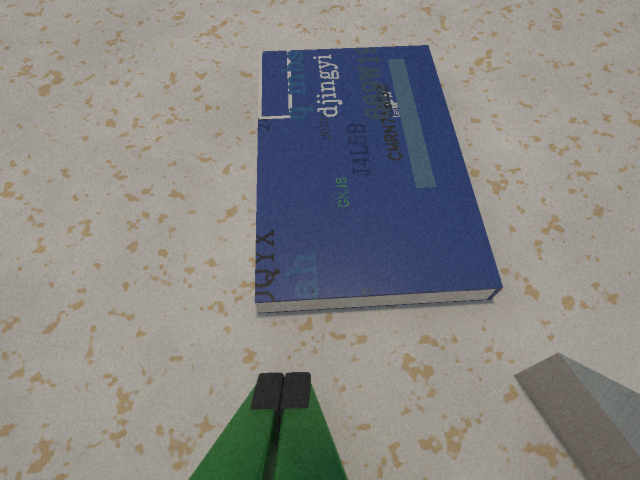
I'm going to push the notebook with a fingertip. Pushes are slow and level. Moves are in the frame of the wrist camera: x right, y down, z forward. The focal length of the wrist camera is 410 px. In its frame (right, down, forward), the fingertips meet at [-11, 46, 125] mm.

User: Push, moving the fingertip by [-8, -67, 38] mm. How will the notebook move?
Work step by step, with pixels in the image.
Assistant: The push goes from [285, 390] to [273, 187].
In the image, it goes mostly up.
The center of mass is at [357, 156].
The push's line passes left of the center of mass.
Pushing up, left of the center of mass, turns it clockwise.
Answer: It slides, and turns clockwise by about 20° (seen from above).

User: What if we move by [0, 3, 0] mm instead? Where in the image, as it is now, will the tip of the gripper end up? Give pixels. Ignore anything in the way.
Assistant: [285, 398]

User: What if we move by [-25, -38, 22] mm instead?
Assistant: [221, 263]

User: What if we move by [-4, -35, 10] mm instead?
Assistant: [276, 273]
